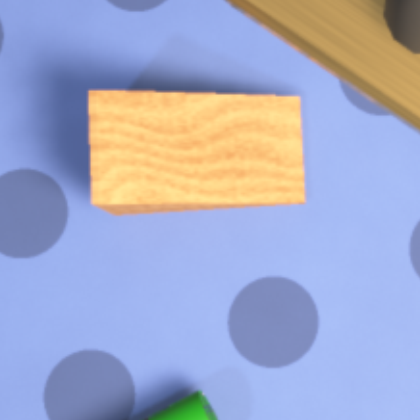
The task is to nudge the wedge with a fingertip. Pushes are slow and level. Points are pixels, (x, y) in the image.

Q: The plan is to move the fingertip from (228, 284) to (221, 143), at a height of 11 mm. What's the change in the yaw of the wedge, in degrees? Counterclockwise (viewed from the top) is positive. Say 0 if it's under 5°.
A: 45
